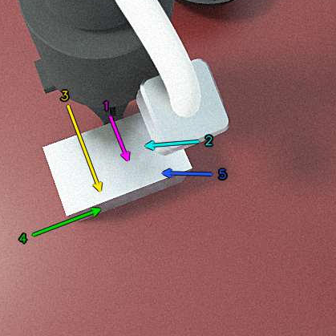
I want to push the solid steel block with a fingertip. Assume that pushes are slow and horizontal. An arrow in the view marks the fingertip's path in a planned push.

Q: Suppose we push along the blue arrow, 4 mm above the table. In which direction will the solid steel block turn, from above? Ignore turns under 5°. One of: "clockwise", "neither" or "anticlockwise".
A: neither
